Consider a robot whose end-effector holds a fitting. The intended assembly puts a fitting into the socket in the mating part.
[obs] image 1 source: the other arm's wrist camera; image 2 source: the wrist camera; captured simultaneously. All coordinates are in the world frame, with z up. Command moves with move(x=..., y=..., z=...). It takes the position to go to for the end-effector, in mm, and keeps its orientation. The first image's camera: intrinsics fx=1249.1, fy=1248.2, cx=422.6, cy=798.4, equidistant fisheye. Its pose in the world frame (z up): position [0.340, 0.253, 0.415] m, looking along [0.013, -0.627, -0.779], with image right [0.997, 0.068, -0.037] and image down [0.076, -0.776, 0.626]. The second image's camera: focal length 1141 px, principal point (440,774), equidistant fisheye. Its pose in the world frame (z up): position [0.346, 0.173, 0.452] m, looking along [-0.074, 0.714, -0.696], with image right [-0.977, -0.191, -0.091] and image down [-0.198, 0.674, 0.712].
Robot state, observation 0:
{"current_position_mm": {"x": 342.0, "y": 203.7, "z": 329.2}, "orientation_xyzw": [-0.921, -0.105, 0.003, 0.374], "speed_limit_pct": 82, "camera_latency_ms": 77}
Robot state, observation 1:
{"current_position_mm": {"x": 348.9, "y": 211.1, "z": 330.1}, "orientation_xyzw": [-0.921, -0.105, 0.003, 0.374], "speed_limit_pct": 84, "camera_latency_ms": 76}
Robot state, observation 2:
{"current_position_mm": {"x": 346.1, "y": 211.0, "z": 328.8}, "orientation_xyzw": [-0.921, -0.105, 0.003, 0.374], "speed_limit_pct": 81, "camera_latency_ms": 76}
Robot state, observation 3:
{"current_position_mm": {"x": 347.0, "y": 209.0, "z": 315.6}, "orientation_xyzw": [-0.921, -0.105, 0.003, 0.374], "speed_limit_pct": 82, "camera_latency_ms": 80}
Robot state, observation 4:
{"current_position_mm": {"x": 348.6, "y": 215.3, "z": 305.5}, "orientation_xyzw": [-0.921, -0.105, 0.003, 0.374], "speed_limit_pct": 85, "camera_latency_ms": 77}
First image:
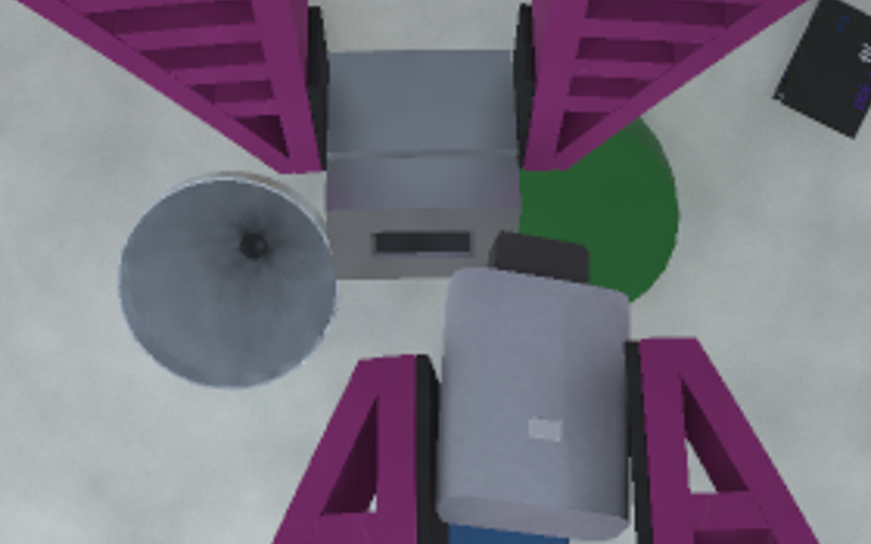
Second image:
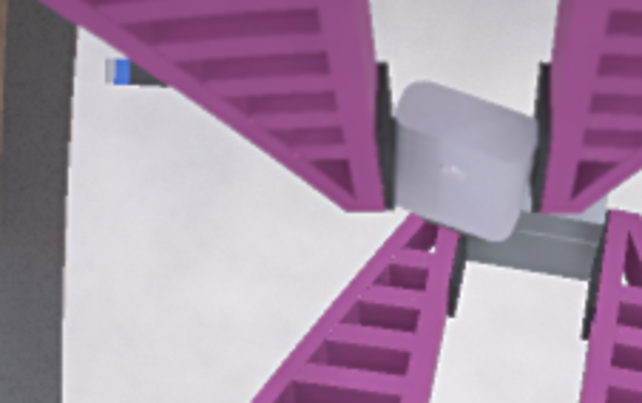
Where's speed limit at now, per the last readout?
85%
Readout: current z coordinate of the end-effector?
305.5
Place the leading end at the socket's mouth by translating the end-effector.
move(x=337.3, y=210.0, z=287.5)
